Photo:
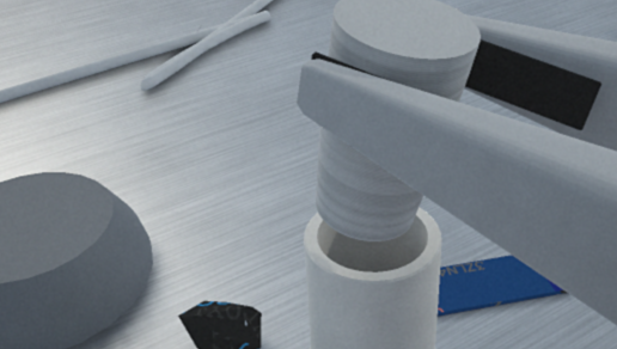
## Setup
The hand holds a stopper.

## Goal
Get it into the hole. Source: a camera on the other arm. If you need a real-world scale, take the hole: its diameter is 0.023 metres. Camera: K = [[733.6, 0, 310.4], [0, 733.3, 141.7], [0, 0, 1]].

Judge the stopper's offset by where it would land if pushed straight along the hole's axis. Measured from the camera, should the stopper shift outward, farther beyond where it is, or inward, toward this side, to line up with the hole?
Outward

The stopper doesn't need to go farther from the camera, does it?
Yes, it does.

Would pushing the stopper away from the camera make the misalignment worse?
No

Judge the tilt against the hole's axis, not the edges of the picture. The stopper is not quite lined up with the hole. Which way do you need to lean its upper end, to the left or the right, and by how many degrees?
To the left, 10°

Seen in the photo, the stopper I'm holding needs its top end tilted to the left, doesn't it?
Yes

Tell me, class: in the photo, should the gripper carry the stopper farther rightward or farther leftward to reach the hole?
It should carry it farther rightward.

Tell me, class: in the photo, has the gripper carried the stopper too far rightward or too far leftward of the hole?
It has carried it too far leftward.

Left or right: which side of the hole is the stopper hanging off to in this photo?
left

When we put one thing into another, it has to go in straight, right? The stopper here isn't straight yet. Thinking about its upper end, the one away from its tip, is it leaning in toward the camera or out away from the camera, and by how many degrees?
In toward the camera, 2 degrees.

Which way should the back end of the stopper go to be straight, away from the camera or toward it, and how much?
Away from the camera, 2 degrees.
